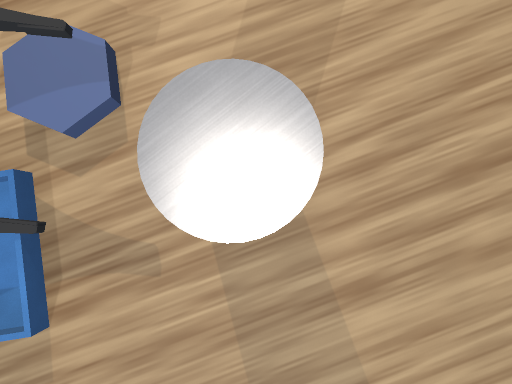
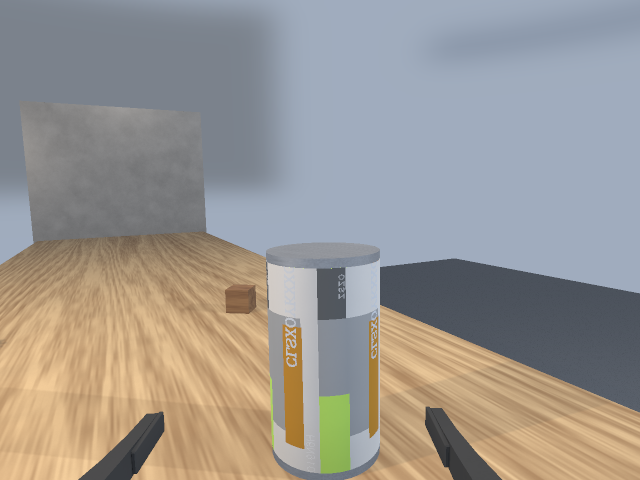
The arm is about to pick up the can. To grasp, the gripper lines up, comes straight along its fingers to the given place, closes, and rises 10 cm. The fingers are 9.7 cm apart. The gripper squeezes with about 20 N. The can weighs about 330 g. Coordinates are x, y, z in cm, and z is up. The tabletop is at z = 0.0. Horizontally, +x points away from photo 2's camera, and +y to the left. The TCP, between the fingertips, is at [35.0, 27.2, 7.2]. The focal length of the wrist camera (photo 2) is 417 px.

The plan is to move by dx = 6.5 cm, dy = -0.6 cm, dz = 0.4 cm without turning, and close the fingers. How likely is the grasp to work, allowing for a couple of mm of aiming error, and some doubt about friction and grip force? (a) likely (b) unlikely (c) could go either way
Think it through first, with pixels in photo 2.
Open fingertips: [221, 344] and [406, 341]
Their height above the table: 7.7 cm
Way in: clear.
The fingers overlap it by 0.4 cm from their tips.
They only catch its edge, so the first finger pushes it aside.
Answer: b
